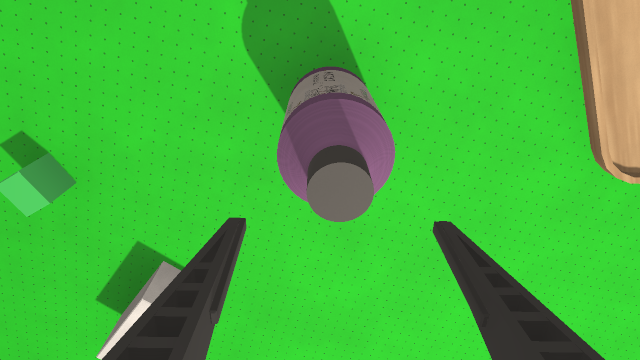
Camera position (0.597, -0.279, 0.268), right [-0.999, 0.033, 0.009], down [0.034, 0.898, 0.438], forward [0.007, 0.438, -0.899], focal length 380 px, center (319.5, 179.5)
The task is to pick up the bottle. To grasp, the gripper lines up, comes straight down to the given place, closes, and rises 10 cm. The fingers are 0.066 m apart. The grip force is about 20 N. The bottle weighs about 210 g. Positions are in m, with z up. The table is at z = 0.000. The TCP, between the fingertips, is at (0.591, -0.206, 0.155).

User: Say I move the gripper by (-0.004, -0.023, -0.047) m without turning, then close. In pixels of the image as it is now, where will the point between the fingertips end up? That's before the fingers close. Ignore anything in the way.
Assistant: (343, 120)

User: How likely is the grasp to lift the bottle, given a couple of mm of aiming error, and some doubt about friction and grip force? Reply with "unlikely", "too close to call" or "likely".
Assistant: unlikely

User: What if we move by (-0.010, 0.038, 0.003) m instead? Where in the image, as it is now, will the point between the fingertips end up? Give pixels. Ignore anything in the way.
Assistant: (366, 311)

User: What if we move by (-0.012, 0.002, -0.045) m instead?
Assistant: (360, 174)
